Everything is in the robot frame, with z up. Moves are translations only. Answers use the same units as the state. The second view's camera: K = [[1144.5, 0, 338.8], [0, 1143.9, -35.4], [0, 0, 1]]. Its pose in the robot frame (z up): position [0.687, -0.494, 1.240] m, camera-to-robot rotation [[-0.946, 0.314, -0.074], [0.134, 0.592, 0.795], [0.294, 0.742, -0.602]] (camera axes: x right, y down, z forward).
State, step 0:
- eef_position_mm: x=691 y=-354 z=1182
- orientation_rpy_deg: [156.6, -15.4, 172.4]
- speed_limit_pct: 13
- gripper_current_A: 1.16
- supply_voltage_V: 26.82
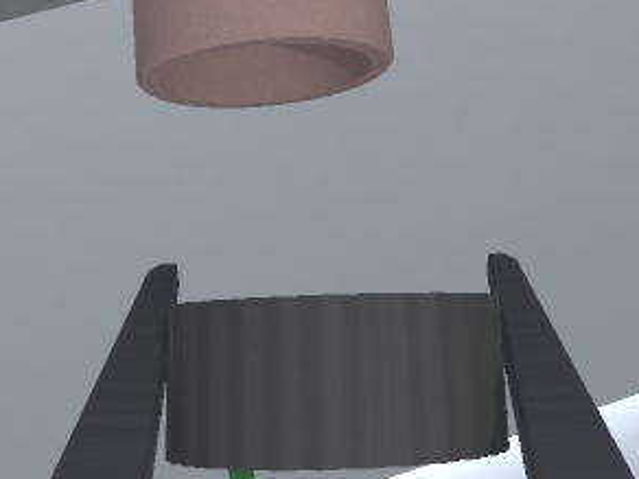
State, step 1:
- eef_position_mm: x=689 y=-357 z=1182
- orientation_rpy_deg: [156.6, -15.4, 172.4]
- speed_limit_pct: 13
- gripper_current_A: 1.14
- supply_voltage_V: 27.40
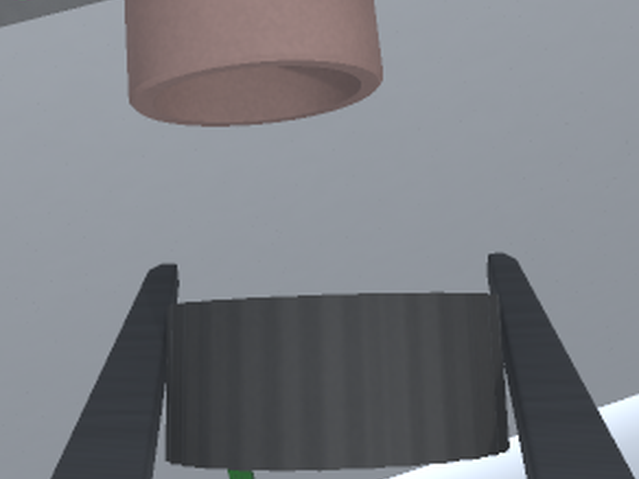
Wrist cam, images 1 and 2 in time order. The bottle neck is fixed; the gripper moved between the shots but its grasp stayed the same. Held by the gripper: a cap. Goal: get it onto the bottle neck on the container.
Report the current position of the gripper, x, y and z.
x=689 y=-357 z=1182
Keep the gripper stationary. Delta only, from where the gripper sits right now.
x=0 y=0 z=0
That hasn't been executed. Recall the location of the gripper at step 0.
x=691 y=-354 z=1182
